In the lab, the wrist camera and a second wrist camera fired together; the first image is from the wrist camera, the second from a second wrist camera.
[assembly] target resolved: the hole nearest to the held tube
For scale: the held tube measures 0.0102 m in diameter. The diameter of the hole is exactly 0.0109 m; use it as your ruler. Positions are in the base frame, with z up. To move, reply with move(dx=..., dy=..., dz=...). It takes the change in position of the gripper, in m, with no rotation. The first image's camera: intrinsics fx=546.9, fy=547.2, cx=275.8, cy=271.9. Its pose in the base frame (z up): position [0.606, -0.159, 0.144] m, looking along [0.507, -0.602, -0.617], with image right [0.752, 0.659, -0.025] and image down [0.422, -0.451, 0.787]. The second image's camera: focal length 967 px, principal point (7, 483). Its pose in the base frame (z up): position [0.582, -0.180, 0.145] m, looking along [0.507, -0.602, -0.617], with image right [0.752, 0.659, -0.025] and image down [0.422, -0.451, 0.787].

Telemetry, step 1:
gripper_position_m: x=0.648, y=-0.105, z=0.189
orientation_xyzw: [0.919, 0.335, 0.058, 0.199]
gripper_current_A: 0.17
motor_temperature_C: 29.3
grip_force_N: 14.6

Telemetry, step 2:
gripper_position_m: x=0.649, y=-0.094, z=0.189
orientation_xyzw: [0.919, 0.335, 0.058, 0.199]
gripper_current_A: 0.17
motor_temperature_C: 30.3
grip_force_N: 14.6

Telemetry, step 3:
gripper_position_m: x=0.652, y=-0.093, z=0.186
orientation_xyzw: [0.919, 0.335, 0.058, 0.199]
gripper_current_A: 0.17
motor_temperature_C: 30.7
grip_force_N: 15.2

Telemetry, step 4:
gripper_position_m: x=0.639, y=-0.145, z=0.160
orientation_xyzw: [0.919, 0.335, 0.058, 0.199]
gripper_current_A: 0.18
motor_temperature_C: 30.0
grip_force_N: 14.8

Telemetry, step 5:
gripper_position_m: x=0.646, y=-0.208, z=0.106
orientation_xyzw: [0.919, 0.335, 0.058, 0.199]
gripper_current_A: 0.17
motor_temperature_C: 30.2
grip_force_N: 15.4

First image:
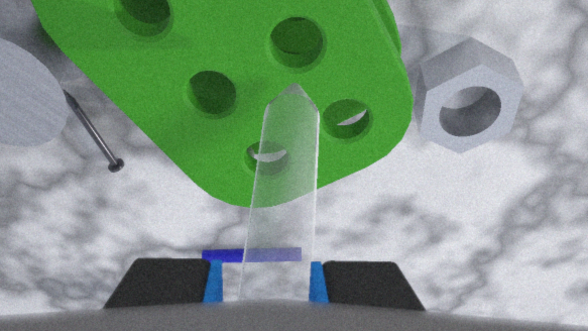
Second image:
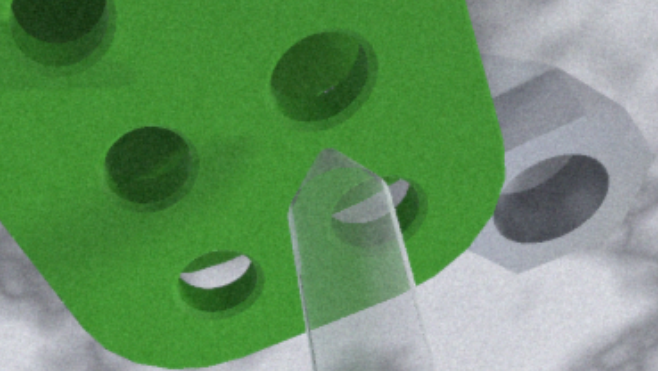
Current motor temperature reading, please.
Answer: 30.2 C
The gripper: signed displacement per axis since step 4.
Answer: x=0.007, y=-0.063, z=-0.054
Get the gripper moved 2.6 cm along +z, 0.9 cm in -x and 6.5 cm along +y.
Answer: move(dx=-0.009, dy=0.065, dz=0.026)
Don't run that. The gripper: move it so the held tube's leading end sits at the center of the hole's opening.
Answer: move(dx=-0.002, dy=0.002, dz=-0.010)
